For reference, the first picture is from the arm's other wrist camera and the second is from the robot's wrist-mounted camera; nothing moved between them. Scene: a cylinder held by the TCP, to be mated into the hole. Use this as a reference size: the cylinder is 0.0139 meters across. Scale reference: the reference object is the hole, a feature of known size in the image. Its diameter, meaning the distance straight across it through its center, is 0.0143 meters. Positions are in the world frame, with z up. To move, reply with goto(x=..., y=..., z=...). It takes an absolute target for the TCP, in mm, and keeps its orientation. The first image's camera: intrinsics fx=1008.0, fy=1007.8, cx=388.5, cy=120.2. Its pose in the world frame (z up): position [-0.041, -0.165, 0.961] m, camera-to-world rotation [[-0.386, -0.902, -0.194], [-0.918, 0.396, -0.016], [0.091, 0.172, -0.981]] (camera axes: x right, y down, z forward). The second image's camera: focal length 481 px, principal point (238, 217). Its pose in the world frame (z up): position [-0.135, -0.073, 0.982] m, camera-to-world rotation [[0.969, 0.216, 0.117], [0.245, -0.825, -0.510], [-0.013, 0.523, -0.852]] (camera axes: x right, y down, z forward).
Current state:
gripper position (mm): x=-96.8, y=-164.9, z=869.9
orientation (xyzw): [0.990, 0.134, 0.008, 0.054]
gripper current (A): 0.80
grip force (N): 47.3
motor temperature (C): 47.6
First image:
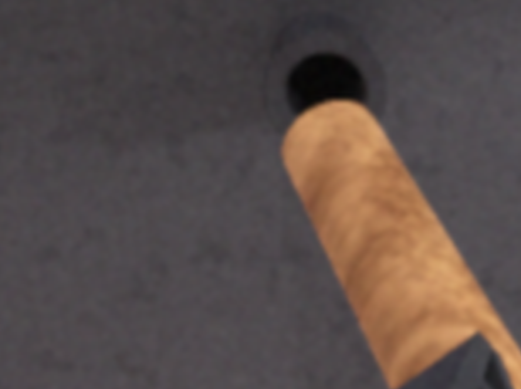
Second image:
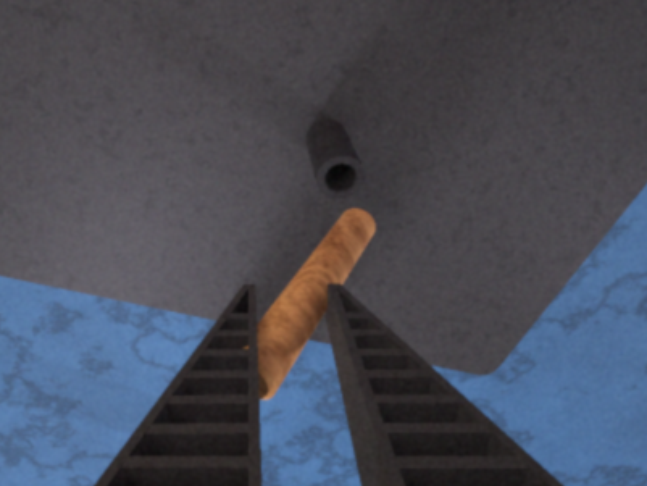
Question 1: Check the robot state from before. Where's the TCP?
x=-96.8, y=-164.9, z=869.9

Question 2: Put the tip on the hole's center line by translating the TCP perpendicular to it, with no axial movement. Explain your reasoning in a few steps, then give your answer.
Now at x=-96.8, y=-164.9, z=869.9
Move by x=0.2, y=-1.0, z=0.0
x: -96.8 + 0.2 = -96.6
y: -164.9 - 1.0 = -165.9
z: 869.9 + 0.0 = 869.9
Answer: goto(x=-96.6, y=-165.9, z=869.9)

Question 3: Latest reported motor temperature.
47.6 C

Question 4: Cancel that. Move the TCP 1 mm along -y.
goto(x=-96.8, y=-165.9, z=869.9)
